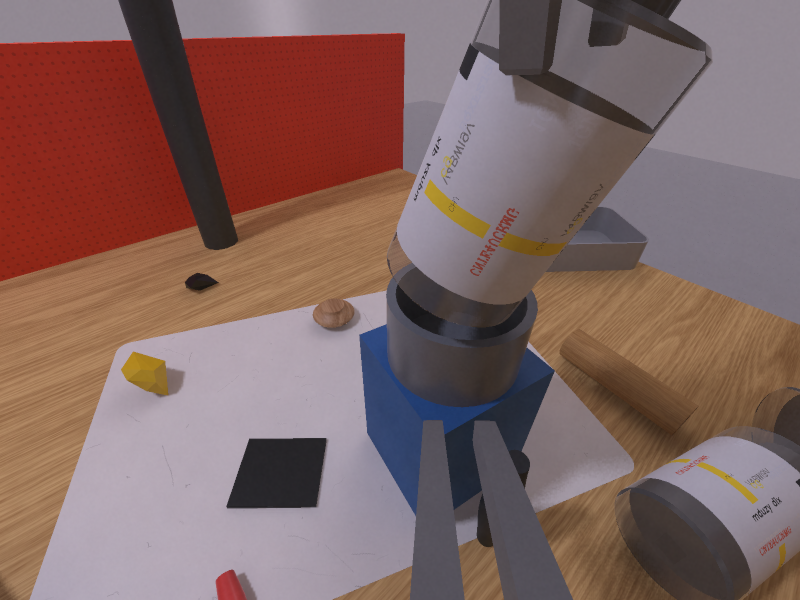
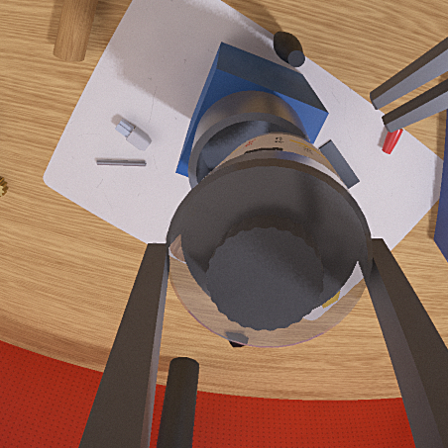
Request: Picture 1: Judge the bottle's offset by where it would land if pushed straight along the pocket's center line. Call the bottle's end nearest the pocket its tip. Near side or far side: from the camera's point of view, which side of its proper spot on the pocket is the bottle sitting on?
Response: Near side
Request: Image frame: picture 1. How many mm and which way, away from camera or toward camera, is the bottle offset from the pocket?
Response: 11 mm toward the camera.
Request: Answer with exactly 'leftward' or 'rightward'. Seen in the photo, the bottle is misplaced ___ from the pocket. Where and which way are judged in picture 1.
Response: leftward
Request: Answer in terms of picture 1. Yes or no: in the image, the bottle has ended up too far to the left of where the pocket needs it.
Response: Yes
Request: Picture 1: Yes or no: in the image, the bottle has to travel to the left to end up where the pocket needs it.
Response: No
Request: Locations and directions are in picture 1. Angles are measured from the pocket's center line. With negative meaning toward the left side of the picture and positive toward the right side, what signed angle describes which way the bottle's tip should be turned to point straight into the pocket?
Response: +19°
